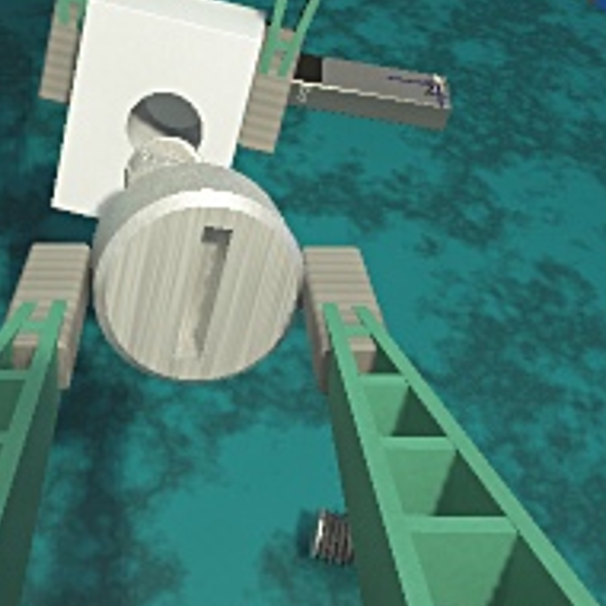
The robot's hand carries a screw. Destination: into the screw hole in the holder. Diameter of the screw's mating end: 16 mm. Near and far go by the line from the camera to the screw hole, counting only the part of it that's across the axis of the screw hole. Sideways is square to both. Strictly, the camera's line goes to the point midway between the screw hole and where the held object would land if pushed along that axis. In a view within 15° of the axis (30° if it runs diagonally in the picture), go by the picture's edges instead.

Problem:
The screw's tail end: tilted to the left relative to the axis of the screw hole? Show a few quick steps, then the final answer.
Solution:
Leading end at (164, 174)
50 mm back along its center line: (199, 286)
If it were straight, that would be at (121, 295)
The difference has a component of 69.3 px to the right
At about 6.95 px/mm, that's 69.3 / 6.95 = 10.0 mm
Its tail end leans asin(10.0 / 50) = 12° that way, so its leading end points to the left
Answer: No

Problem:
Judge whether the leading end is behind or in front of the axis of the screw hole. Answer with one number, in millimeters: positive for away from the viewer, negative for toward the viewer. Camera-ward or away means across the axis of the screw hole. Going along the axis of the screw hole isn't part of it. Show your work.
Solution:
Leading end at (164, 174), screw hole at (164, 129)
Gap along the axis ≈ 29.5 mm
Pushed straight in, it lands at (181, 127)
Its miss has a component of 8.2 px toward the viewer
Scale that way ≈ 4.3 px/mm
Offset = 8.2 / 4.3 = 1.9 mm
Answer: -1.9

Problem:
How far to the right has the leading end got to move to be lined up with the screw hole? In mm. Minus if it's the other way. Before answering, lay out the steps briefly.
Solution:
Leading end at (164, 174), screw hole at (164, 129)
Gap along the axis ≈ 29.5 mm
Pushed straight in, it lands at (181, 127)
Its miss has a component of 15.2 px to the right
Scale that way ≈ 4.55 px/mm
Offset = 15.2 / 4.55 = 3.3 mm
Answer: -3.3

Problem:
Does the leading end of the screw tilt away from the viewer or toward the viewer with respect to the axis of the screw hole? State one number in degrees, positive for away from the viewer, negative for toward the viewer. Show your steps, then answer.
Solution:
Leading end at (164, 174)
50 mm back along its center line: (199, 286)
If it were straight, that would be at (121, 295)
The difference has a component of 32.3 px toward the viewer
At about 6.15 px/mm, that's 32.3 / 6.15 = 5.3 mm
Its tail end leans asin(5.3 / 50) = 6° that way, so its leading end points away from the viewer
Answer: 6

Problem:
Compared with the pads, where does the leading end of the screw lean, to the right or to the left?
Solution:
Left

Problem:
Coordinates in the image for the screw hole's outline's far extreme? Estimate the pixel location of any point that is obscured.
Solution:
(151, 163)

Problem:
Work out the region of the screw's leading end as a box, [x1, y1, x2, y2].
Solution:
[127, 138, 202, 209]

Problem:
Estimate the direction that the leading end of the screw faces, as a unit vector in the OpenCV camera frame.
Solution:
[-0.12, -0.35, 0.93]

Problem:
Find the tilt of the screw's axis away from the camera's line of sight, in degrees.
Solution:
20

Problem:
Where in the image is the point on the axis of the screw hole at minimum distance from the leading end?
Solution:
(145, 176)
